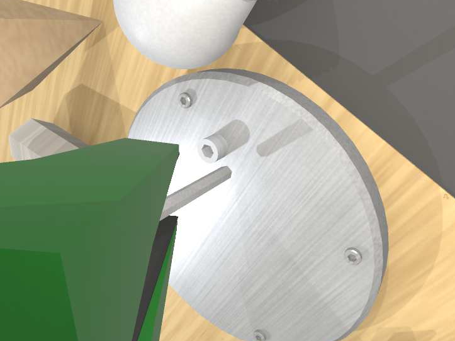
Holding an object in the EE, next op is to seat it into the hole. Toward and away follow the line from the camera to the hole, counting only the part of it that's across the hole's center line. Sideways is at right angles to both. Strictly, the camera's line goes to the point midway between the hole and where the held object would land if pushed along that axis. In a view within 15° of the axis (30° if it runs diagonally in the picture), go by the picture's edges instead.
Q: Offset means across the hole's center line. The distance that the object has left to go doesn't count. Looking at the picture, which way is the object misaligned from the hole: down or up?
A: Down
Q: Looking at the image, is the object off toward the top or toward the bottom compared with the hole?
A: It's off toward the bottom of the image.
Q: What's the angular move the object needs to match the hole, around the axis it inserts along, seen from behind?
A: 21 degrees clockwise
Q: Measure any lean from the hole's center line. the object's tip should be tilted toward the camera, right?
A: yes
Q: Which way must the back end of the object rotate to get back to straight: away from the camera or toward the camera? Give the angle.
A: Away from the camera, 6°
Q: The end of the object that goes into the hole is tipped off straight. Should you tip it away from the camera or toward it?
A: toward
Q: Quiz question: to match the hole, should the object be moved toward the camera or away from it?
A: Away from it
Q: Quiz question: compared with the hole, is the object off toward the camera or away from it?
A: Toward it
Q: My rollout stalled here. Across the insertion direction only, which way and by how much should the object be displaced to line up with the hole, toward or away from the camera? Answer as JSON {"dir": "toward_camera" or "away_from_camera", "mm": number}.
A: {"dir": "away_from_camera", "mm": 3}
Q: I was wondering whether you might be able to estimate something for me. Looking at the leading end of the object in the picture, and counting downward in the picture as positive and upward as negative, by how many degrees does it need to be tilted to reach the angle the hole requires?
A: -2°
